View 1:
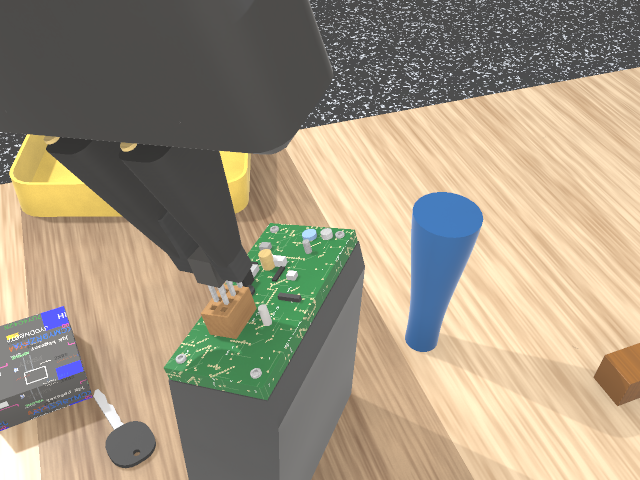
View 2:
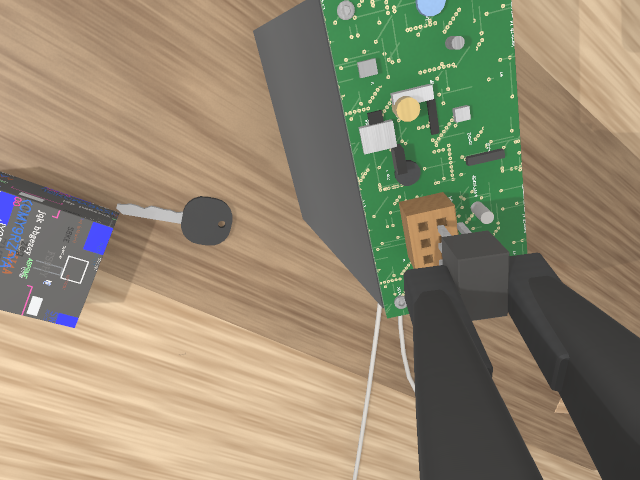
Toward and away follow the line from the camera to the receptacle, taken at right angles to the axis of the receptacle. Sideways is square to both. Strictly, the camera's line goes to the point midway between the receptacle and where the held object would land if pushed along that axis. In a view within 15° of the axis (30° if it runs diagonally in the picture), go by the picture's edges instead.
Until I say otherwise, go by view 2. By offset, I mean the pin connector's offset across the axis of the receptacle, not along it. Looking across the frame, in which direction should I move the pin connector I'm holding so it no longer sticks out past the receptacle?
To the left.
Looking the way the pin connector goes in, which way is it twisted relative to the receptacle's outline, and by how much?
Clockwise, 5°
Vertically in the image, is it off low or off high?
High
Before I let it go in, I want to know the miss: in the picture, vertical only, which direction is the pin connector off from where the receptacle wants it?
Up
